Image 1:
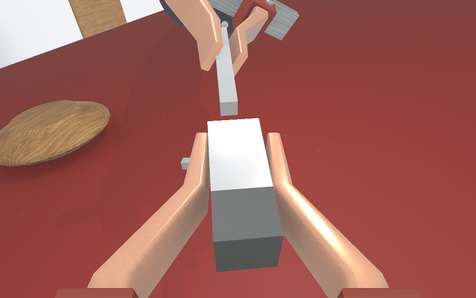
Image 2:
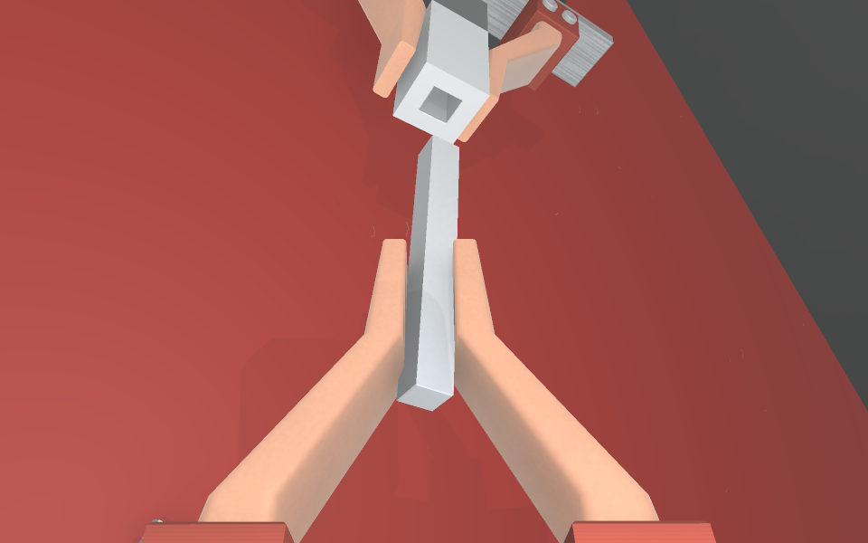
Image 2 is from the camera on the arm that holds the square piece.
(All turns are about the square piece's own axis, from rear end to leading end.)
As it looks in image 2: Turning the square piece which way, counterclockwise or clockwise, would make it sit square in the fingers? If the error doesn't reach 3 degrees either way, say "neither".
Counterclockwise
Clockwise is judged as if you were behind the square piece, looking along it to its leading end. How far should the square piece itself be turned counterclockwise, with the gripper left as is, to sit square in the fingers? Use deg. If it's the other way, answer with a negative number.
29.2
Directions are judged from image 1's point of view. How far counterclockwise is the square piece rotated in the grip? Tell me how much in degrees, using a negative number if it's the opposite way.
29.2
